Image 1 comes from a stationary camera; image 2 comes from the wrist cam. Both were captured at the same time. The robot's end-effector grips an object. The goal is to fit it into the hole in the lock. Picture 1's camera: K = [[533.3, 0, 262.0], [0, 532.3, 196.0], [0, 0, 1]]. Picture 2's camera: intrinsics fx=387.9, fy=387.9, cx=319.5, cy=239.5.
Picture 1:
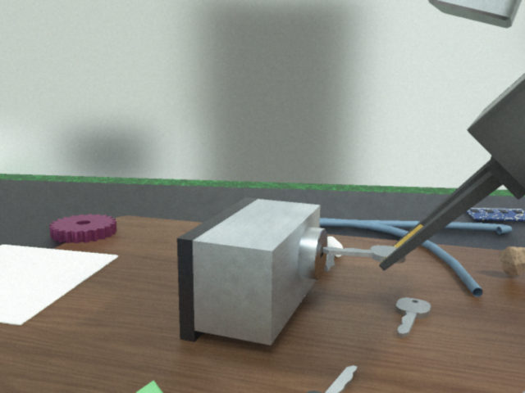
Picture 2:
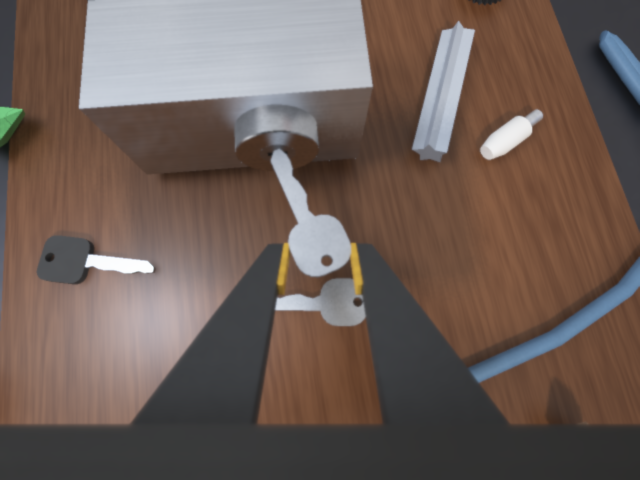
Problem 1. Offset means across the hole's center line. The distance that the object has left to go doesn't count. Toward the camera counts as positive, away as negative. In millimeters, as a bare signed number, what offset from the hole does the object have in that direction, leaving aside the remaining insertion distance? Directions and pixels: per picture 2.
2.8

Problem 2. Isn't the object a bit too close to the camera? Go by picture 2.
Yes

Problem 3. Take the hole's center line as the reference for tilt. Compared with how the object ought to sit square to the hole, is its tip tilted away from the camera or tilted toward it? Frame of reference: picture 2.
Toward it

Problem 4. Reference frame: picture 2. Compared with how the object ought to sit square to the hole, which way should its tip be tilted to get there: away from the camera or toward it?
Away from the camera

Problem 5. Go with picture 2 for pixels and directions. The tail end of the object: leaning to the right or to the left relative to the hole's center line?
Right

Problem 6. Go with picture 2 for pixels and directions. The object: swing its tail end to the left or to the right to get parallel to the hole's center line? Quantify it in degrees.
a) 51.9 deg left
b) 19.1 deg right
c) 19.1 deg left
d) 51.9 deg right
c

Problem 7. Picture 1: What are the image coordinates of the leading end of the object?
(323, 249)

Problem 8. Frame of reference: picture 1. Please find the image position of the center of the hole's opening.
(321, 254)

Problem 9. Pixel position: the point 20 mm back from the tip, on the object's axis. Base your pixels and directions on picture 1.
(357, 252)

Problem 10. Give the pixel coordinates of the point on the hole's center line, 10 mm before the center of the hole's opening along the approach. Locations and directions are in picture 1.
(339, 256)

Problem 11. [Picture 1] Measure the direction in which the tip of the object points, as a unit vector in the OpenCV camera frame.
[-1.00, -0.06, 0.00]

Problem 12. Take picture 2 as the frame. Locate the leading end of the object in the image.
(277, 151)

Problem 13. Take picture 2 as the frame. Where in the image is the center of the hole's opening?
(277, 153)

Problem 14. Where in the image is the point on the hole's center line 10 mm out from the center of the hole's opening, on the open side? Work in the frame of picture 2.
(279, 179)

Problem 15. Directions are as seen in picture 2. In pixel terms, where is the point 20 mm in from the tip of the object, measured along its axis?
(299, 200)

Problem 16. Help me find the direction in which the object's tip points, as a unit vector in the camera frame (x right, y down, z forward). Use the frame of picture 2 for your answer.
[-0.40, -0.90, 0.18]

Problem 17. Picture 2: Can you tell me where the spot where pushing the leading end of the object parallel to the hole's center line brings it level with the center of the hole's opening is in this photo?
(276, 149)

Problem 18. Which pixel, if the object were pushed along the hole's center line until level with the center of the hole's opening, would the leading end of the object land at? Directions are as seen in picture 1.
(322, 249)
